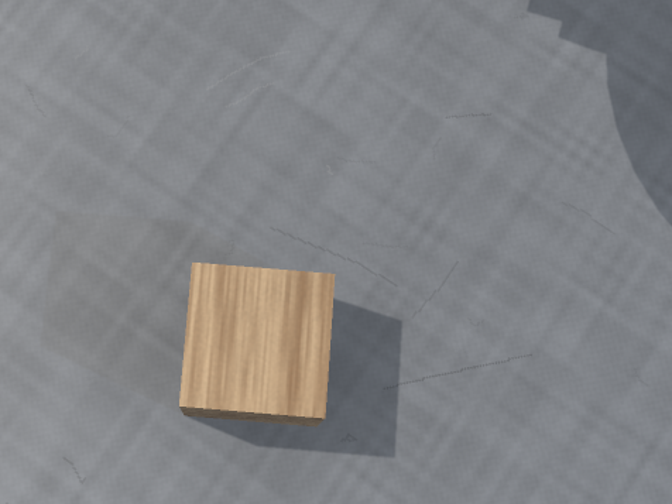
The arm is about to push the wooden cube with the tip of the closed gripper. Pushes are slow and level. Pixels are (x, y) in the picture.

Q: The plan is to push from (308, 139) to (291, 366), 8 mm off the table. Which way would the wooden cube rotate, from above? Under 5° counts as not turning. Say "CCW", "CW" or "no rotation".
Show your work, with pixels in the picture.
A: In the picture, it goes mostly down.
The center of mass is at (256, 347).
The push's line passes right of the center of mass.
Pushing down, right of the center of mass, turns it clockwise.
Answer: CW
